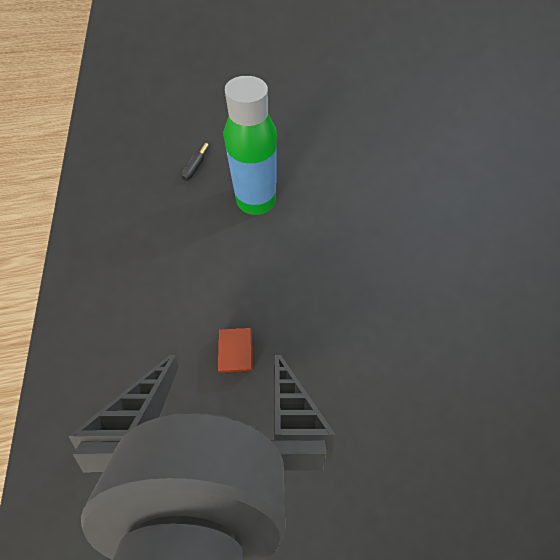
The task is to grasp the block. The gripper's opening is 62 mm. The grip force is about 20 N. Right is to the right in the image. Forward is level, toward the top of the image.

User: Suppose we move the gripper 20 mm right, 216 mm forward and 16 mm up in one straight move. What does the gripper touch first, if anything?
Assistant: The bottle
